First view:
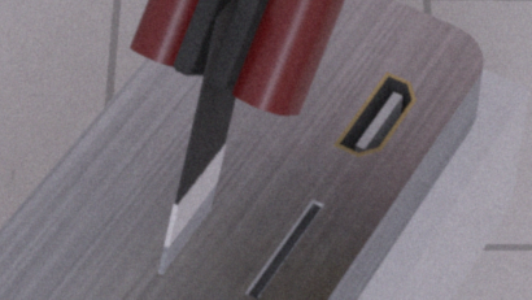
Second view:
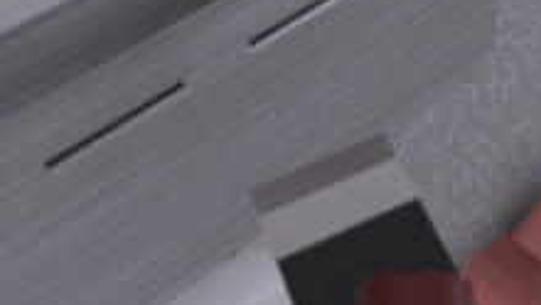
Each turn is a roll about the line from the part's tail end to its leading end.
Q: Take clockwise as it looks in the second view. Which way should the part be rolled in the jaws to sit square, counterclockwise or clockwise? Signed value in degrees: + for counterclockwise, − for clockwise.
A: -9

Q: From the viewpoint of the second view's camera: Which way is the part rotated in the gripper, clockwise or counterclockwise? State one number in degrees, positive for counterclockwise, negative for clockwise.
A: 9

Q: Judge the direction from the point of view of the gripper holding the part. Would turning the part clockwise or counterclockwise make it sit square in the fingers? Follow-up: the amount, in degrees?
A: Clockwise, 9 degrees

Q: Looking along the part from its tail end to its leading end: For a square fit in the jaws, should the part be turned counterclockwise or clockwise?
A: Clockwise

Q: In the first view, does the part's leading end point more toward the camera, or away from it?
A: Away
